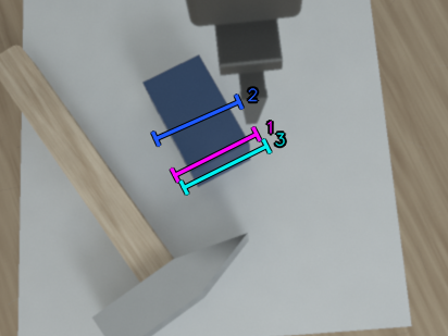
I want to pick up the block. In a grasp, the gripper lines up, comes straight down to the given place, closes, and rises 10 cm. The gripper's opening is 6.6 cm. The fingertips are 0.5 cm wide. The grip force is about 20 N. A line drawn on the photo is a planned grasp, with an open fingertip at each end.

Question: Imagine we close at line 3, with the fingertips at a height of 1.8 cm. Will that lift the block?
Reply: No.
